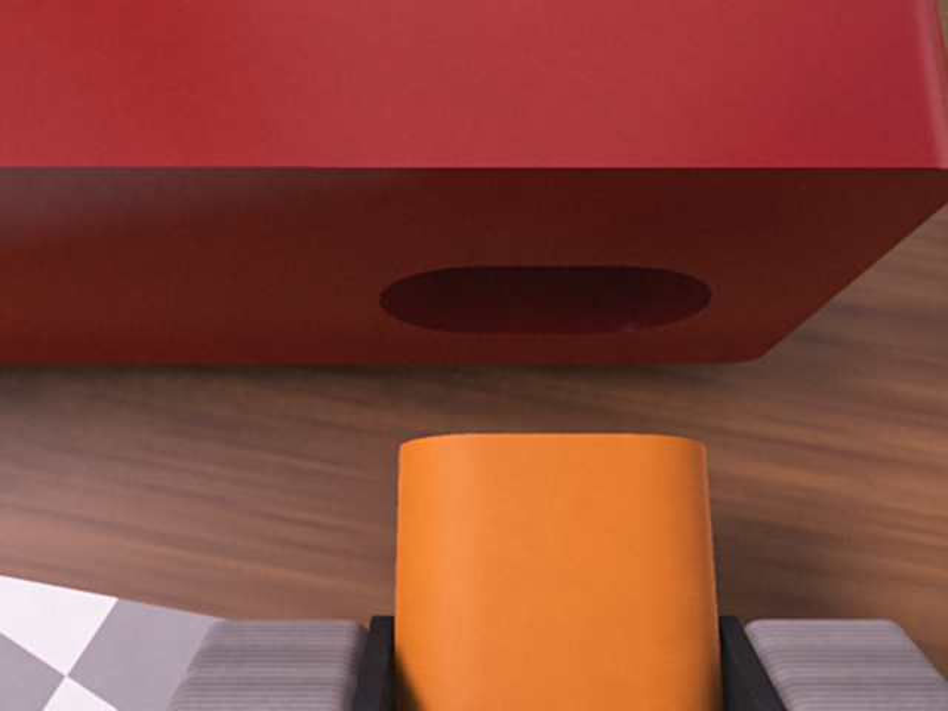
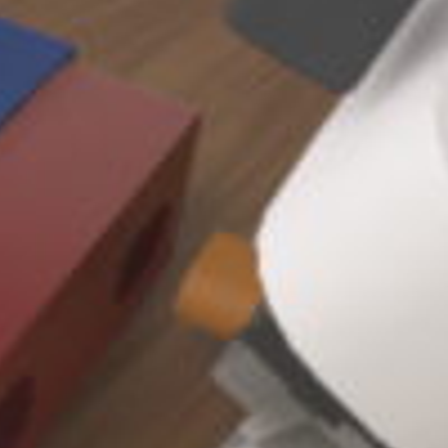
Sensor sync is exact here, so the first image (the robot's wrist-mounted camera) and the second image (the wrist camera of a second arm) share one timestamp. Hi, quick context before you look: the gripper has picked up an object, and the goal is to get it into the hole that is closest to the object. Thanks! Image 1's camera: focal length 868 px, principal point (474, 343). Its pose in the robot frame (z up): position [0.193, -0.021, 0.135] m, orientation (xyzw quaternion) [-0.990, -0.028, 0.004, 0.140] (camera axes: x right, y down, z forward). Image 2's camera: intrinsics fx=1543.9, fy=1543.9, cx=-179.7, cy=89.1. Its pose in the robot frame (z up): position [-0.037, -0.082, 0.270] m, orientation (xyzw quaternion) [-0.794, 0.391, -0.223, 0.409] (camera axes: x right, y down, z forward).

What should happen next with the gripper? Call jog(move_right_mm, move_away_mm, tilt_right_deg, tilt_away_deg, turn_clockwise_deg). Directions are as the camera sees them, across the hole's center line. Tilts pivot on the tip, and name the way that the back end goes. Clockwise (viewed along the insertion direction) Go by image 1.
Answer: jog(-0.3, -0.2, 0, 0, 0)
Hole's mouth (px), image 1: (543, 303)
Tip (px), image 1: (550, 449)
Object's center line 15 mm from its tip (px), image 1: (555, 656)
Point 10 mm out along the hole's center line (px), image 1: (546, 426)
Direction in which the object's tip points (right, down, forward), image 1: [0.00, -0.96, 0.28]
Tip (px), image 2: (198, 274)
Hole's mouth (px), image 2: (142, 252)
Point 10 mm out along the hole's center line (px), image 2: (189, 271)
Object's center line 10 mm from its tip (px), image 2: (246, 294)
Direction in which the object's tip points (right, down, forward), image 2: [-0.83, -0.34, 0.44]
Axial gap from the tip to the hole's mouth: 11.8 mm
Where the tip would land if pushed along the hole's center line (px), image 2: (143, 251)
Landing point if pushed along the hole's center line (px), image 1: (547, 304)
